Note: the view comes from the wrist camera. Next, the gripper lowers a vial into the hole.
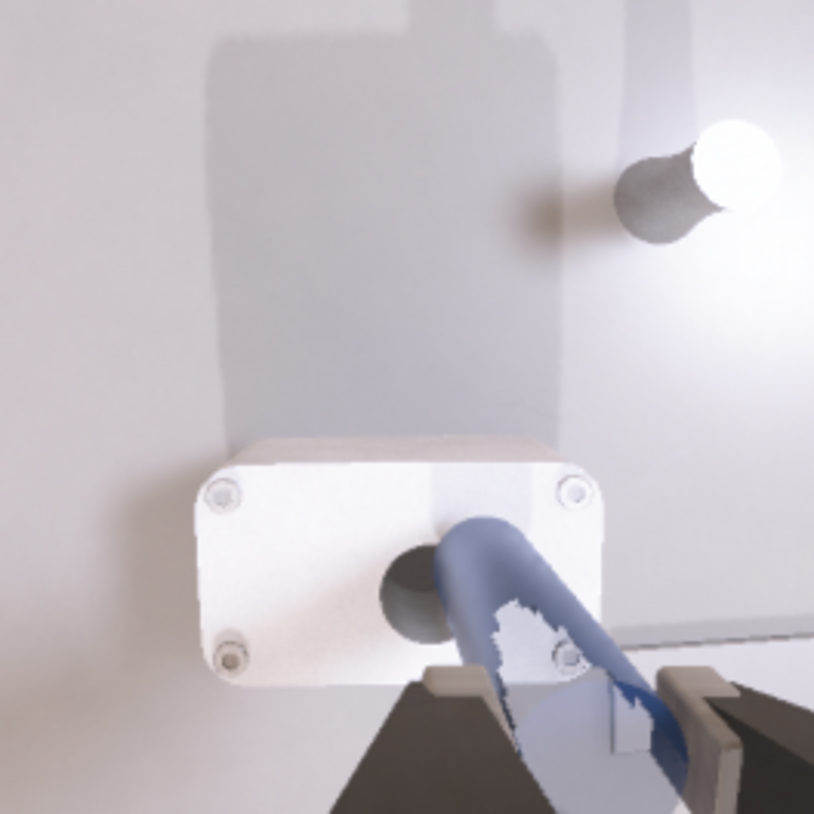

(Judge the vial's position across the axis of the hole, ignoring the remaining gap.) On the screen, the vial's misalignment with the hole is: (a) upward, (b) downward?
(a) upward
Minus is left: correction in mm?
-9.1 mm
